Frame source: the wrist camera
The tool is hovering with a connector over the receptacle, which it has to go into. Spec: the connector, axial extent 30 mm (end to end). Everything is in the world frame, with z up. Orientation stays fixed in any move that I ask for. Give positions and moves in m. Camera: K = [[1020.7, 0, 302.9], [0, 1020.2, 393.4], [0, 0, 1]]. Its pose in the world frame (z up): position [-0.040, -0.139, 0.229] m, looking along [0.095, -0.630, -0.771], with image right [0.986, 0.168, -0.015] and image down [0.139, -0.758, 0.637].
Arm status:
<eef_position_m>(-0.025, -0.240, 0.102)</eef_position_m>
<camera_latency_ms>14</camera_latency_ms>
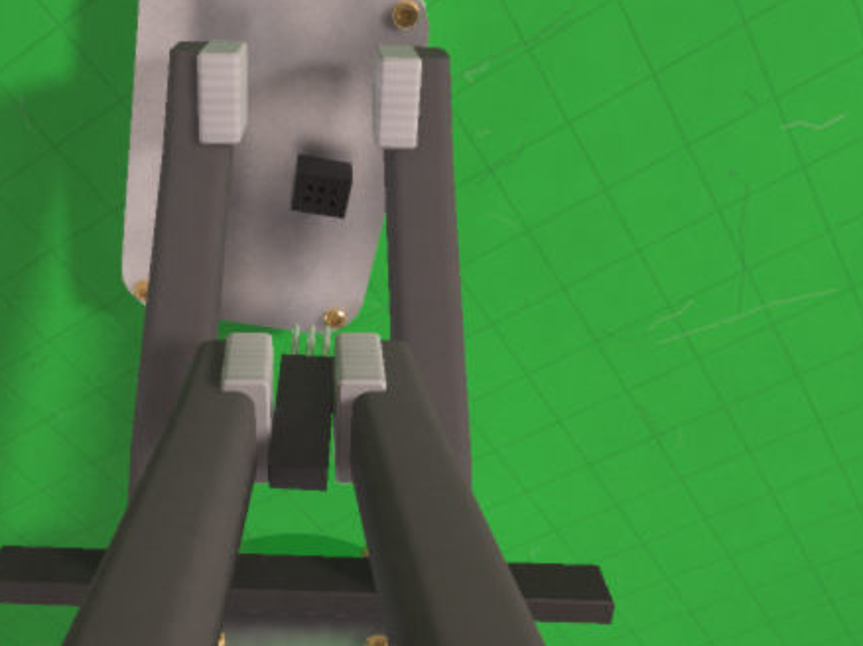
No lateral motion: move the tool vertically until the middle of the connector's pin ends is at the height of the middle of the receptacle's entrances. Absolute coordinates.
(-0.025, -0.240, 0.056)
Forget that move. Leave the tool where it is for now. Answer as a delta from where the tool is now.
(0.000, 0.000, 0.000)
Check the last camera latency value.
14 ms
